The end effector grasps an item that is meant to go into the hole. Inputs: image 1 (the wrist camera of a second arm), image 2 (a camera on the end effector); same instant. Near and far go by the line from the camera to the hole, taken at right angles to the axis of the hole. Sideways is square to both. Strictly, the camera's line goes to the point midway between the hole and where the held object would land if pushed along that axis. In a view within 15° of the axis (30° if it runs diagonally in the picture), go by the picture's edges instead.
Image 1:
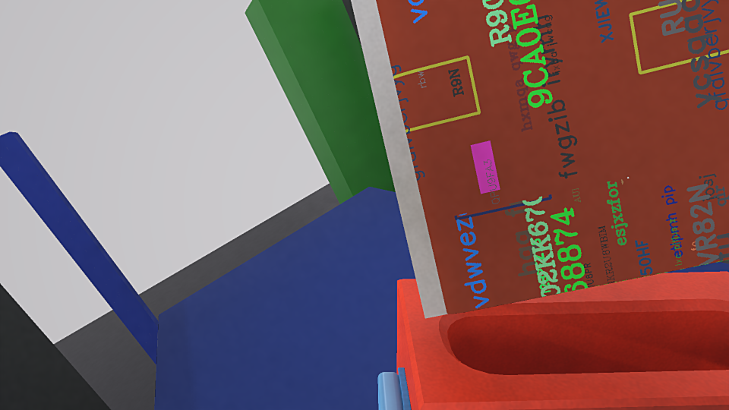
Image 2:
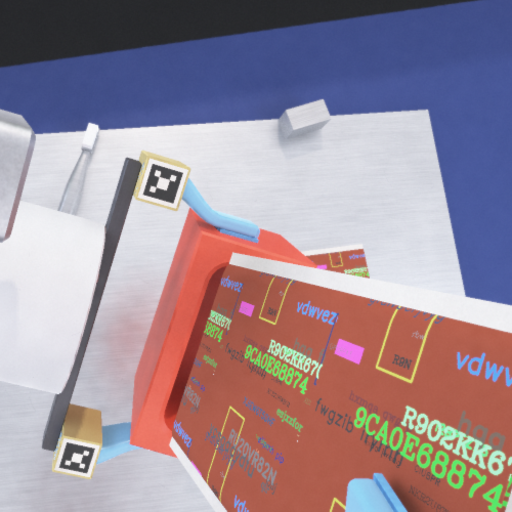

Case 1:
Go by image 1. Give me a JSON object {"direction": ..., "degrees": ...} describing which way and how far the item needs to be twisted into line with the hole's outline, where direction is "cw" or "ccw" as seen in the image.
{"direction": "ccw", "degrees": 3}
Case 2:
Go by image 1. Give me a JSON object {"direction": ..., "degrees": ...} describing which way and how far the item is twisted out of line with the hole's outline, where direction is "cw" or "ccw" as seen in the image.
{"direction": "cw", "degrees": 3}
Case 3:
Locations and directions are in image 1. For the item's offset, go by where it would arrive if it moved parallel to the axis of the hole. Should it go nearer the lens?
No
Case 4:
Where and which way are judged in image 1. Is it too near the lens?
Yes
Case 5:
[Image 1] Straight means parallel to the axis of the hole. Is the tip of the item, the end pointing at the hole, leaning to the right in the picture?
Yes
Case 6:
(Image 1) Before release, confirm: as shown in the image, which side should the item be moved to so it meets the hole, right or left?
Right
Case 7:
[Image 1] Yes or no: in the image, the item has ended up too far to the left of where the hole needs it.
Yes
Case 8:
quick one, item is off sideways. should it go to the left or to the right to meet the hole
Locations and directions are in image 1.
to the right
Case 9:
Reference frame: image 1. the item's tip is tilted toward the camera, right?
yes
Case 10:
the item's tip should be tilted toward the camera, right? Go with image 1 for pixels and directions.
no
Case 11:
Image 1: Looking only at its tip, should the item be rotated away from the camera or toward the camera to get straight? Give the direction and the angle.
Away from the camera, 3°
